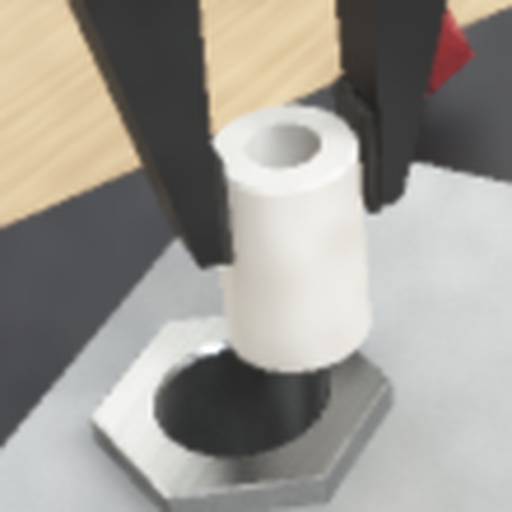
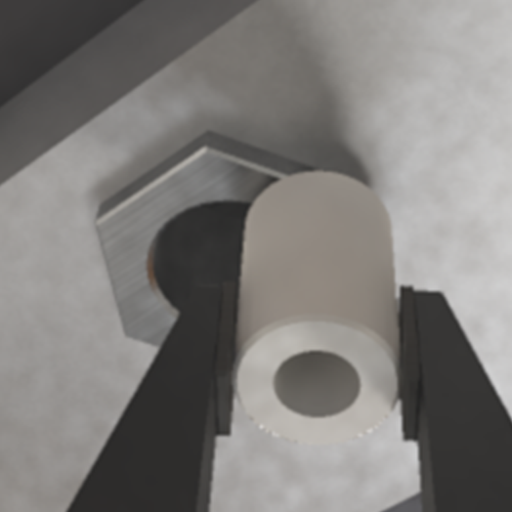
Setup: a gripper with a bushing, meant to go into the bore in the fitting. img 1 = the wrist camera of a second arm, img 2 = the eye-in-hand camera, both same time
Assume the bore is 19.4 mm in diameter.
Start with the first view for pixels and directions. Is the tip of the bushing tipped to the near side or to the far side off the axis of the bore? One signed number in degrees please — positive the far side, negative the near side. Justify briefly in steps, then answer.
If it were straight, the bushing would be seen about 50° from end-on
It's seen about 50° from end-on
Its tail end leans 50 - 50 = 0°
Answer: 0
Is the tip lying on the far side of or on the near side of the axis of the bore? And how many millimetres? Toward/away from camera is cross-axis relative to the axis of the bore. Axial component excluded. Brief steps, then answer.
The first view: tip at [298, 324], bore at [241, 395]
The second view: tip at [318, 233], bore at [231, 271]
Let g be the gap along the axis, d the offset away from the first view's camera, and s the offset to the right in the first view
s ≈ 7.6 mm
In the first view it looks 7.4 mm out along the axis: 0.75 g + 0.67 d - 0.01 s = 7.4
In the second view it looks -5.7 mm out along the axis: 0.6 g - 0.78 d + 0.17 s = -5.7
Solving: g = 1.2 mm, d = 9.9 mm
Answer: Far side, 9.9 mm
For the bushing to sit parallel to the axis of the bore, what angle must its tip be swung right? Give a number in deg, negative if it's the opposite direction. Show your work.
Tip at [298, 324]
20 mm back along its center line: [287, 191]
If it were straight, that would be at [284, 192]
The difference has a component of 3.0 px right
At about 8.74 px/mm, that's 3.0 / 8.74 = 0.3 mm
Its tail end leans asin(0.3 / 20) = 1° that way, so its tip points left
Answer: 1
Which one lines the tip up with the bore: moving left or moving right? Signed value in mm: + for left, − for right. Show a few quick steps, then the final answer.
Tip at [298, 324], bore at [241, 395]
Gap along the axis ≈ 1.2 mm
Pushed straight in, it lands at [299, 332]
Its miss has a component of 64.8 px right
Scale that way ≈ 8.57 px/mm
Offset = 64.8 / 8.57 = 7.6 mm
Answer: 7.6
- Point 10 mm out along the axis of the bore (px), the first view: [233, 330]
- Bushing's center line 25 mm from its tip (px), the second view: [316, 374]
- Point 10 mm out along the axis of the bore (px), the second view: [224, 323]
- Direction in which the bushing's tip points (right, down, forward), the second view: [0.07, -0.51, 0.86]
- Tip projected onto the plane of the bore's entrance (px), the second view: [318, 227]
